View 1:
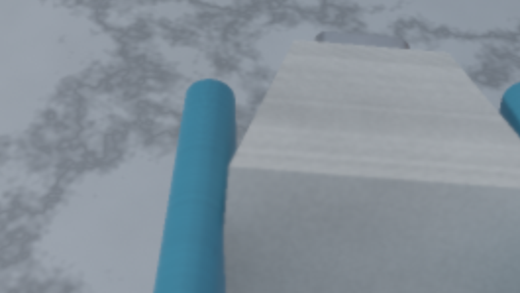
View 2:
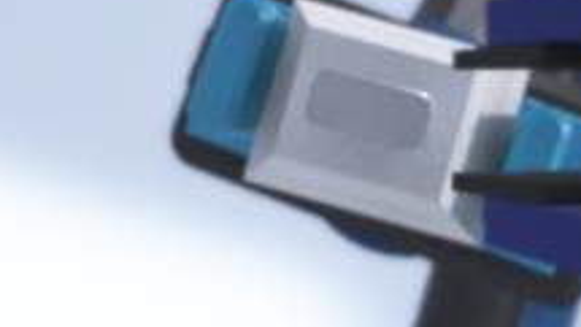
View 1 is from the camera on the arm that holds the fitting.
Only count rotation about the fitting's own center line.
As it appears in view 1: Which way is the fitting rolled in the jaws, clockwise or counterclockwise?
clockwise

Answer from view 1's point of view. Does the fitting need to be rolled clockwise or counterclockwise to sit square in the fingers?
counterclockwise

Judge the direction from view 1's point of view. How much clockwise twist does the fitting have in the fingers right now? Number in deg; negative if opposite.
5

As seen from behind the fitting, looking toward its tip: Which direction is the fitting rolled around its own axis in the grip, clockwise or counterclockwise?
clockwise
